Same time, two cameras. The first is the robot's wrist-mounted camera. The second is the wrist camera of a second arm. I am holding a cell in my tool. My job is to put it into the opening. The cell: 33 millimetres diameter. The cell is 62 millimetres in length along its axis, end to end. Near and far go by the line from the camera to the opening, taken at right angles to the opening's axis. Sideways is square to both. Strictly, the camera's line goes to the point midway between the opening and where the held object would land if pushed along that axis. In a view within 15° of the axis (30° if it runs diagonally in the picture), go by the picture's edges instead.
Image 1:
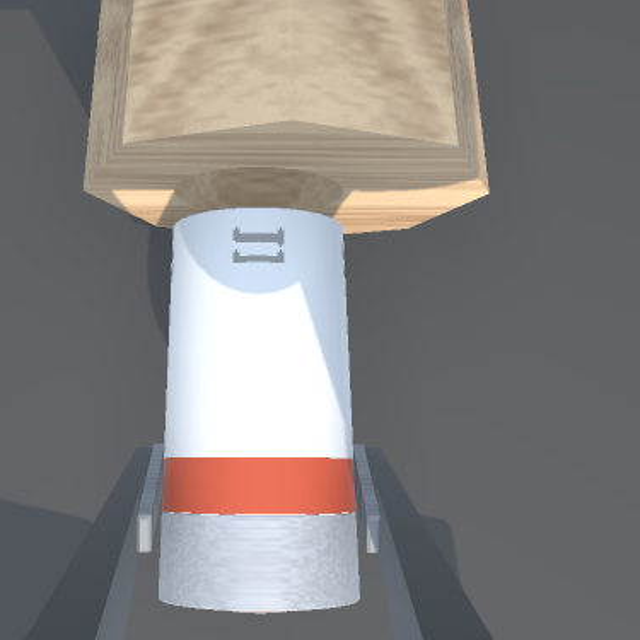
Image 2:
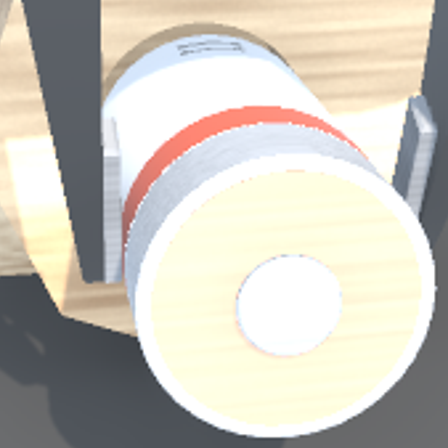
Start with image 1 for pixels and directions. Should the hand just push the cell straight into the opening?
Yes. It's lined up and straight, so slide it straight in.
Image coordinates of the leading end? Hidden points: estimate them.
[258, 228]
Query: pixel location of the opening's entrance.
[258, 192]
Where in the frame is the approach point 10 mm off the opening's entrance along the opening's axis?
[258, 243]
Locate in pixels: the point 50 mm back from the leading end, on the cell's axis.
[258, 522]
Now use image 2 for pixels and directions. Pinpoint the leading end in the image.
[207, 146]
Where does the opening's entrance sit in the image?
[201, 134]
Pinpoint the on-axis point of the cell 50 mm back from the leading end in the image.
[269, 267]
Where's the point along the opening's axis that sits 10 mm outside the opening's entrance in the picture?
[210, 152]
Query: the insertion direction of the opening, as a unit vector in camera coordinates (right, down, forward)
[-0.15, -0.40, 0.91]
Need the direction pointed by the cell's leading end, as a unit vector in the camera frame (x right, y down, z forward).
[-0.15, -0.40, 0.90]
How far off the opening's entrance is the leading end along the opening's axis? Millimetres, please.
7 mm
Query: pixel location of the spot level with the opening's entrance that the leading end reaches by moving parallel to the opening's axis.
[200, 134]
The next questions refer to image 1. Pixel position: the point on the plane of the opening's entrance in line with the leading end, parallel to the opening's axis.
[258, 192]
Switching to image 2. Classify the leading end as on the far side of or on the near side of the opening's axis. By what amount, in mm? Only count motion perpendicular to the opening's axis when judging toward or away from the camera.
0 mm
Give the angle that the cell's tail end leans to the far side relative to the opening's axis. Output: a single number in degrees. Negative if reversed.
0
